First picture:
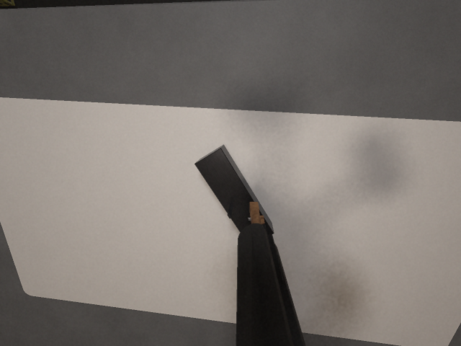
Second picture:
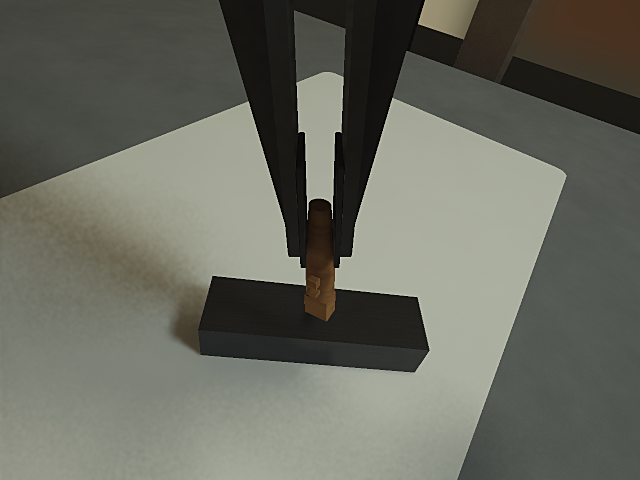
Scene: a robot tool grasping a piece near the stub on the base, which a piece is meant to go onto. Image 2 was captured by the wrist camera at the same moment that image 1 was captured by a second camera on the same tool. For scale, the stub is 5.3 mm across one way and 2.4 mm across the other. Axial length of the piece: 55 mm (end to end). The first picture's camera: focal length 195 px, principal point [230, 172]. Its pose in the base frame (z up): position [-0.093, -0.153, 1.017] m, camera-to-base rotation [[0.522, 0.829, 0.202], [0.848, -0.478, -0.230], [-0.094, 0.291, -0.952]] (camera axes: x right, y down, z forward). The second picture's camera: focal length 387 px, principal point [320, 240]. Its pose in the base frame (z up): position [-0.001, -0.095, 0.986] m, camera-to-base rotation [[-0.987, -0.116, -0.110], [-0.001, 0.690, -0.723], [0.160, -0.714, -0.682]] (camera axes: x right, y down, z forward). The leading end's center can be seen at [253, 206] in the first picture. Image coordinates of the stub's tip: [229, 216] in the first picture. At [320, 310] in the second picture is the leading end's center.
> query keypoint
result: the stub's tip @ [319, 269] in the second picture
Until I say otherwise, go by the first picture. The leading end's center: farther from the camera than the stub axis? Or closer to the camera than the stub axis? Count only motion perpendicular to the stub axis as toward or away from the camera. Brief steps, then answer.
The first picture: leading end at [253, 206], stub at [229, 216]
The second picture: leading end at [320, 310], stub at [319, 269]
Let g be the gap along the axis, d the offset away from the first picture's camera, and s the offset to the right in the first picture
s ≈ 21.6 mm
In the first picture it looks -12.8 mm out along the axis: 0.5 g + 0.86 d - 0.1 s = -12.8
In the second picture it looks 4.1 mm across the axis (right is positive): -0.9 d - 0.43 s = 4.1
Solving: g = 4.3 mm, d = -14.9 mm
So: closer
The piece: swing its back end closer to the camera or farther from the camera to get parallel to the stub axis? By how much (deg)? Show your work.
If it were straight, the piece would be seen about 27° from end-on
It's seen about 35° from end-on
Its back end leans 35 - 27 = 8° farther from the camera, so its leading end points closer to the camera
So: closer, 8°
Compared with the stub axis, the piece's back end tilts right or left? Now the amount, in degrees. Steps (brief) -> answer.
Leading end at [253, 206]
20 mm back along its center line: [255, 220]
If it were straight, that would be at [254, 217]
The difference has a component of 2.1 px right
At about 1.26 px/mm, that's 2.1 / 1.26 = 1.7 mm
Its back end leans asin(1.7 / 20) = 5° that way, so its leading end points left
So: right, 5°
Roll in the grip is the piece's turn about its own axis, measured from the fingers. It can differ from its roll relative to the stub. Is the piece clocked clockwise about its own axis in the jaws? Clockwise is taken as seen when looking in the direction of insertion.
yes
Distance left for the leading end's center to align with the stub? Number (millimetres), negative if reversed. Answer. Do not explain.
21.6
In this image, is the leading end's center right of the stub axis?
yes
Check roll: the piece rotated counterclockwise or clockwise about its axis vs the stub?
clockwise
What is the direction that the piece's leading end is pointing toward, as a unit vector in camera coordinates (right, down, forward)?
[0.02, -0.43, 0.90]
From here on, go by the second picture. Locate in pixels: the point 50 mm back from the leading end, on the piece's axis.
[320, 216]
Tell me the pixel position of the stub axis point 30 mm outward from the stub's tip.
[331, 221]
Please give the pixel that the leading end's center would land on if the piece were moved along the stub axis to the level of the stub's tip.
[318, 315]
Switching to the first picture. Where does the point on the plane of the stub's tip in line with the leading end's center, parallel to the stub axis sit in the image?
[253, 204]
